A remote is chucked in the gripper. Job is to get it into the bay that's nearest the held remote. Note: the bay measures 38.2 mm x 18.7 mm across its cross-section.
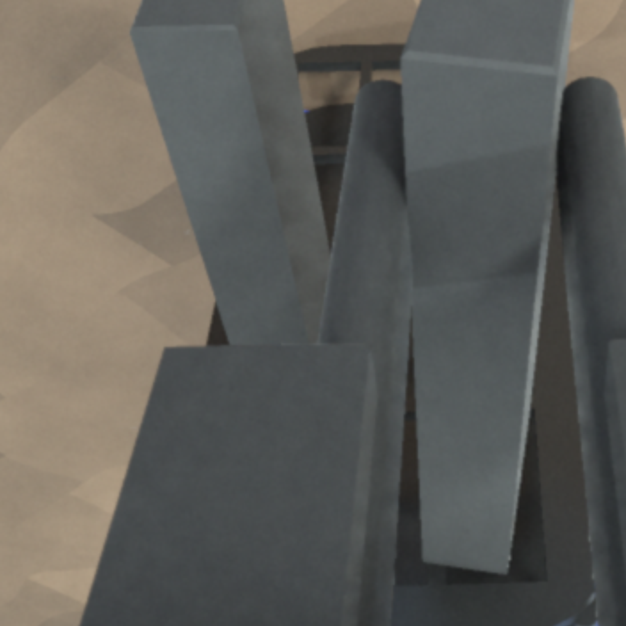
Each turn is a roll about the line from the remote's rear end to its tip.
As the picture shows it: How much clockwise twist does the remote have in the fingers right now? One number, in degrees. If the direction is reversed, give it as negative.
9
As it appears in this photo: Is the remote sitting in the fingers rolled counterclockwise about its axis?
no
